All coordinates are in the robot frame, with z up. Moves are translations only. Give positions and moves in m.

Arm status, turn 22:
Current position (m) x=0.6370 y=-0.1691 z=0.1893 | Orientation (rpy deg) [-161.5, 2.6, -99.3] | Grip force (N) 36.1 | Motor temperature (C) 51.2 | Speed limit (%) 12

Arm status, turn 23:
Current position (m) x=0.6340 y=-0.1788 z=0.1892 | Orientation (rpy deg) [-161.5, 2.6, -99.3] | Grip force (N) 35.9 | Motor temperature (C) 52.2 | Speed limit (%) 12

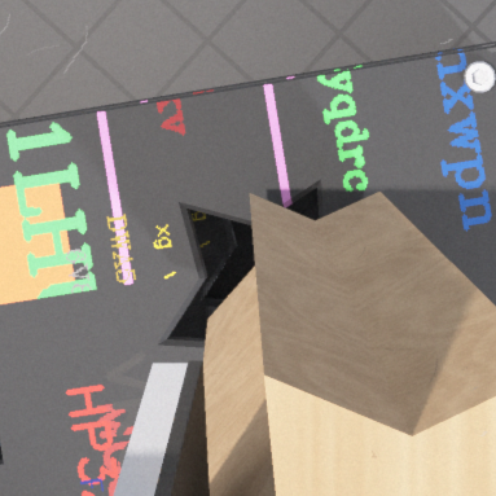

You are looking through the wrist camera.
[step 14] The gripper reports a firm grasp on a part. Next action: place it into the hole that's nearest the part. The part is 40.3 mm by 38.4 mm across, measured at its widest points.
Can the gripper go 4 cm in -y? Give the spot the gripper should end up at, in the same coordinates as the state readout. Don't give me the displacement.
x=0.6340 y=-0.2188 z=0.1892
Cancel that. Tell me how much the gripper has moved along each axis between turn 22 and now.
x=-0.0030 y=-0.0097 z=-0.0001
